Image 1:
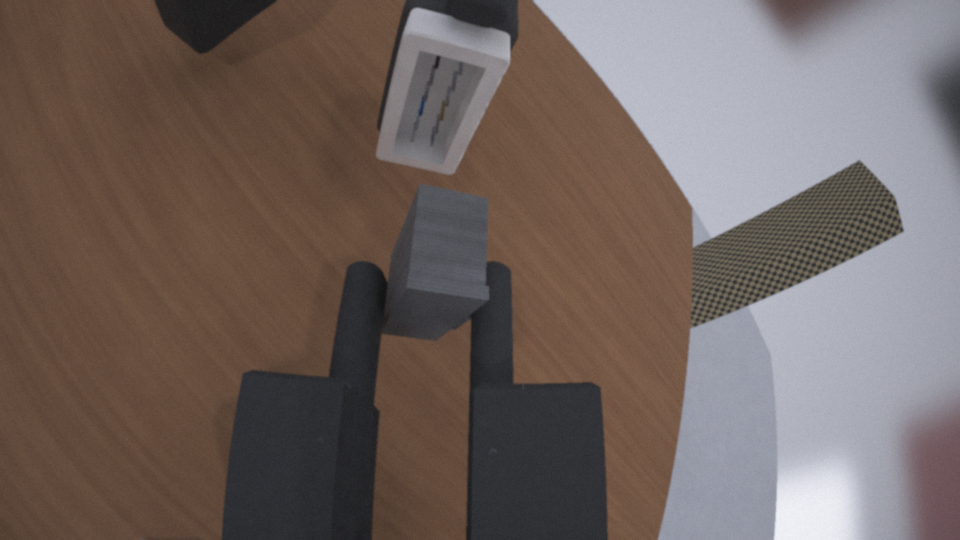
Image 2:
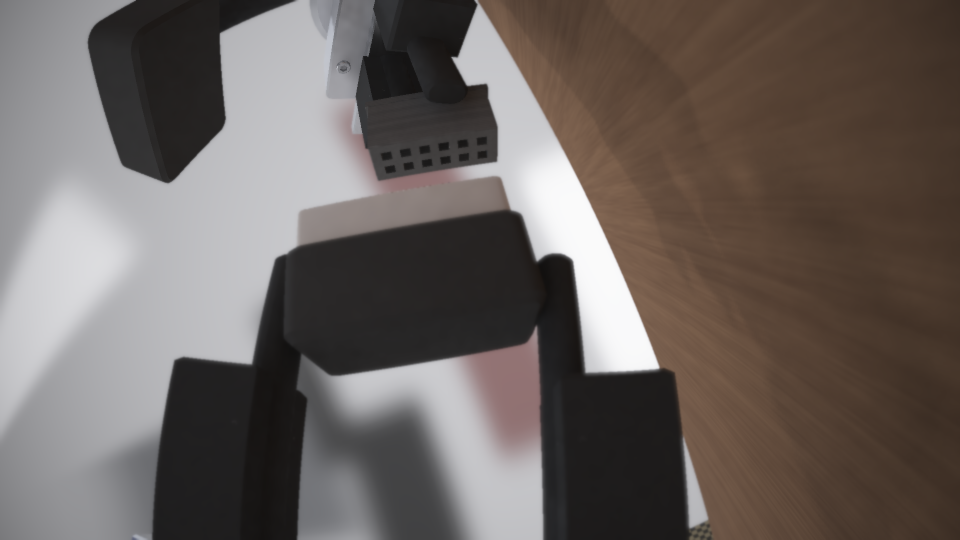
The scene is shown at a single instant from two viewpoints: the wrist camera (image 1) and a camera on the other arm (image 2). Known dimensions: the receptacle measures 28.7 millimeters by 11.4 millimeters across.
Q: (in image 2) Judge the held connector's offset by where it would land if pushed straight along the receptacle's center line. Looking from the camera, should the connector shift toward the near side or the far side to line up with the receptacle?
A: Near side
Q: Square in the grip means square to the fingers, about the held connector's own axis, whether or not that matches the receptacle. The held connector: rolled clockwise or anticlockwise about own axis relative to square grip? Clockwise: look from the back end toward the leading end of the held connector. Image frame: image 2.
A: Clockwise
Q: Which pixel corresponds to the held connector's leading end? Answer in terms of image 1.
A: (432, 229)
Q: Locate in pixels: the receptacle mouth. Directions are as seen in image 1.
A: (432, 115)
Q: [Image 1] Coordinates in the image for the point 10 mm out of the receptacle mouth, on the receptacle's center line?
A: (425, 155)
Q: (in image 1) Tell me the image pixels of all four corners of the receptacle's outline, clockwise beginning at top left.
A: (419, 50), (486, 68), (442, 165), (391, 153)
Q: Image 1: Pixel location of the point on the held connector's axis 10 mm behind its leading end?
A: (427, 281)
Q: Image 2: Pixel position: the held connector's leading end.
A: (435, 154)
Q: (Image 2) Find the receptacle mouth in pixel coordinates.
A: (404, 221)
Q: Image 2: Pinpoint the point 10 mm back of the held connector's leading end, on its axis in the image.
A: (431, 126)
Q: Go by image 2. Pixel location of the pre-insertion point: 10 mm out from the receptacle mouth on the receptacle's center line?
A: (400, 181)
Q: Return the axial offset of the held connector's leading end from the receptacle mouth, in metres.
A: 0.0200
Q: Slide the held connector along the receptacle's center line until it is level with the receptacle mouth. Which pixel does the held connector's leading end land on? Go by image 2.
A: (448, 227)
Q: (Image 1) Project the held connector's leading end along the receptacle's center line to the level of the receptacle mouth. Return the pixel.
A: (443, 145)
